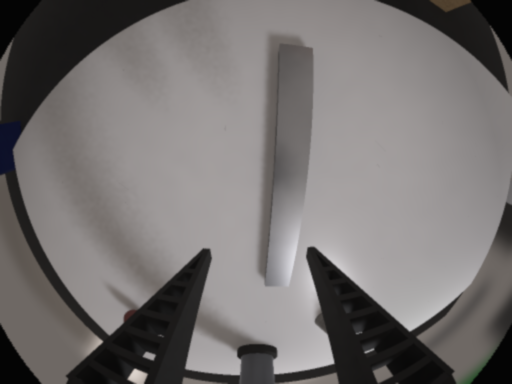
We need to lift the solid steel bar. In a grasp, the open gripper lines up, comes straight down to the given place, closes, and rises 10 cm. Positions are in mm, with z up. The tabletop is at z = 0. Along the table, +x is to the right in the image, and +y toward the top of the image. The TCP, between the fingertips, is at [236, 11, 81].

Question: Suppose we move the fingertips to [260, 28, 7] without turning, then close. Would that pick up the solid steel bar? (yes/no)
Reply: yes

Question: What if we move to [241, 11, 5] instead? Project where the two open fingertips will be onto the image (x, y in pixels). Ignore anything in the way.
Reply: [233, 204] and [291, 203]

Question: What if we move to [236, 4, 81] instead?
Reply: [212, 262] and [305, 260]

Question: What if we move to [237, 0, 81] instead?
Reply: [214, 267] and [304, 265]

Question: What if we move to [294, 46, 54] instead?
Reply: [305, 183] and [375, 183]
